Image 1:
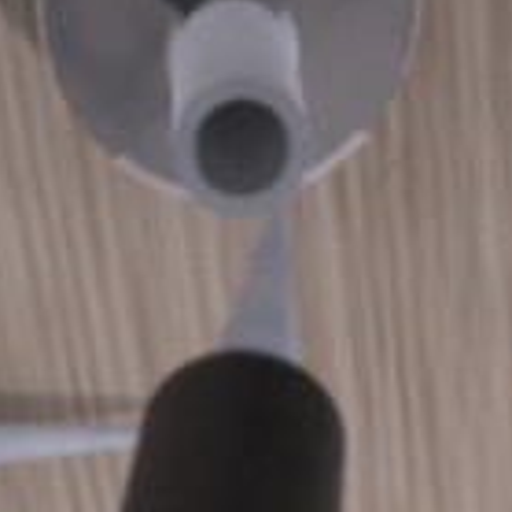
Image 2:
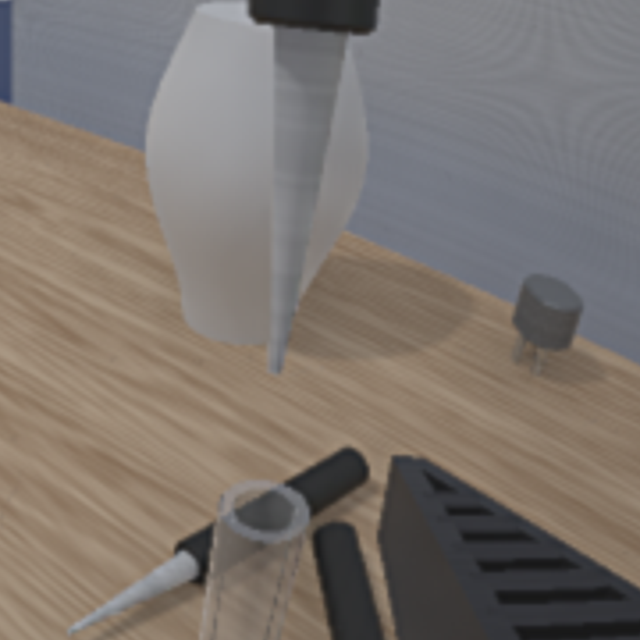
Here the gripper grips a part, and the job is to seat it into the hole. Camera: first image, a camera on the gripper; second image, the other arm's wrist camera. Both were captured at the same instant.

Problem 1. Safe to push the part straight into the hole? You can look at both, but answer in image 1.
No. Swing the part's tail end 5° right and 7° up in the image, pivoting on its tip. Shift the part 2.7 mm left. Then push it straight in.

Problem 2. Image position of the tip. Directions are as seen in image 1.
(276, 215)

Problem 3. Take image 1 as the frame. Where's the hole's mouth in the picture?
(241, 148)

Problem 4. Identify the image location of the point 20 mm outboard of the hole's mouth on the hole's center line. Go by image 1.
(245, 197)

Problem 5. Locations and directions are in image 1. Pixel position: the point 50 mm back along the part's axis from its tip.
(237, 474)

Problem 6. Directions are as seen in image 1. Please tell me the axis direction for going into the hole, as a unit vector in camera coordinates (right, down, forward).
[0.04, -0.46, 0.89]

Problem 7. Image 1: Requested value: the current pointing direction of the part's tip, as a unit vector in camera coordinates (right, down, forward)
[0.12, -0.57, 0.82]

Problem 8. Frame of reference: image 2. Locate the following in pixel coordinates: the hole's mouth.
(264, 509)

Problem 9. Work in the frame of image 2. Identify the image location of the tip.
(275, 371)

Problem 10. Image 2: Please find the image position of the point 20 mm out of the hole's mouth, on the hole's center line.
(283, 402)

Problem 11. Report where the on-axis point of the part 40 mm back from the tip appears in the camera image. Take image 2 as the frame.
(308, 65)

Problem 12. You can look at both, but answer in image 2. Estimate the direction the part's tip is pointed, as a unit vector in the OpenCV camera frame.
[-0.06, 0.90, 0.44]

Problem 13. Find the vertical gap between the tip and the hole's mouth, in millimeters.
26.0 mm

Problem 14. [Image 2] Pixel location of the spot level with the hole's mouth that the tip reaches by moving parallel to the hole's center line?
(250, 515)

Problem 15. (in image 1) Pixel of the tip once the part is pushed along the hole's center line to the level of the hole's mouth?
(267, 149)
